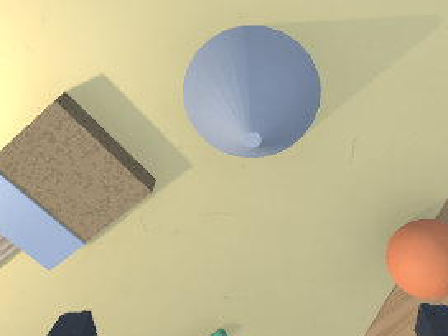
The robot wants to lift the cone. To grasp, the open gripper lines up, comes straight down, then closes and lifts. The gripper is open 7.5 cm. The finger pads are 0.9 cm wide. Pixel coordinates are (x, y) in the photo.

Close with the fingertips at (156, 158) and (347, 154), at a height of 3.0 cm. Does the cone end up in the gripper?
No
